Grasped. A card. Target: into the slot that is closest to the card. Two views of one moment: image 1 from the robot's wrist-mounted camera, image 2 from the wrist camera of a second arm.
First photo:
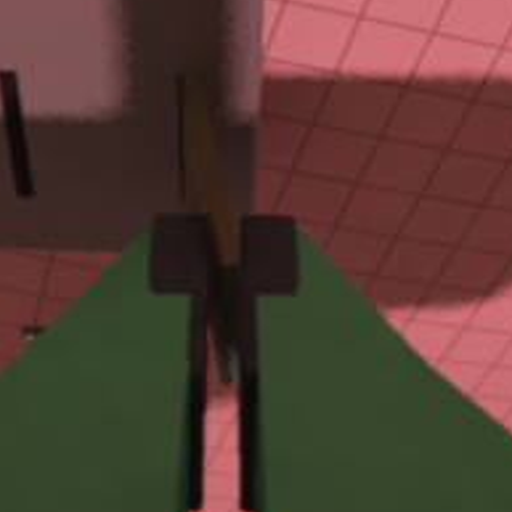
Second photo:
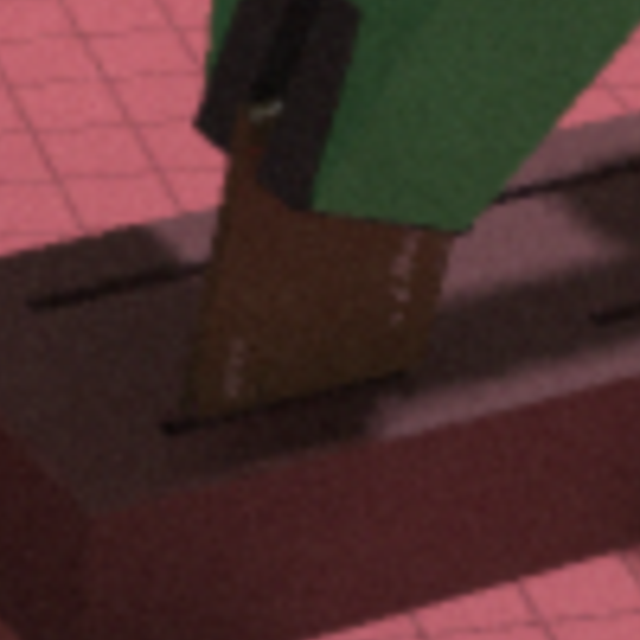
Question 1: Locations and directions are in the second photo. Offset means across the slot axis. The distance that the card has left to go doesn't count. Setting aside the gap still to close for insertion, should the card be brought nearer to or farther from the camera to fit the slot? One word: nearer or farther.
nearer
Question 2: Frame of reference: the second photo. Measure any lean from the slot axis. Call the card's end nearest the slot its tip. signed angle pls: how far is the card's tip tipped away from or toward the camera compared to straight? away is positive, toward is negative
+8°
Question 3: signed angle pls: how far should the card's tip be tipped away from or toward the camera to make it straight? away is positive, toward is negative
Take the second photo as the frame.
-8°
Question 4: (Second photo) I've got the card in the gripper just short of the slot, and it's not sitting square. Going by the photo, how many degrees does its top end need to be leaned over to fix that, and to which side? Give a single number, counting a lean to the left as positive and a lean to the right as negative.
6°
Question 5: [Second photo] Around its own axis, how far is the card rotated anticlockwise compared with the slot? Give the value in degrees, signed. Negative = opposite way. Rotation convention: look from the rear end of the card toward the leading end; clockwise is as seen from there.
0
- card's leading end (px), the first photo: (190, 136)
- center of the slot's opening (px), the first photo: (190, 143)
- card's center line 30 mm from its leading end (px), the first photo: (228, 314)
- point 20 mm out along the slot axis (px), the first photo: (185, 260)
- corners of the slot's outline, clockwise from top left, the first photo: (179, 77), (199, 77), (200, 203), (182, 203)
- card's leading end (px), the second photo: (302, 387)
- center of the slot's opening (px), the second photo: (282, 396)
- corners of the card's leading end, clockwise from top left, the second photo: (178, 407), (409, 353), (421, 367), (190, 422)
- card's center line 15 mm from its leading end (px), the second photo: (332, 251)
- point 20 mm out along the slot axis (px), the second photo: (298, 194)
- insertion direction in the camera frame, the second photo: [-0.06, 0.82, 0.57]
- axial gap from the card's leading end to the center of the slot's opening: 0.5 mm
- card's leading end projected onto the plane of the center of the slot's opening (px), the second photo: (301, 392)
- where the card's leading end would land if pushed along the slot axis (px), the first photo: (191, 133)
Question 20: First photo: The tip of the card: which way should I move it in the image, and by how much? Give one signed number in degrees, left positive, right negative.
-10°
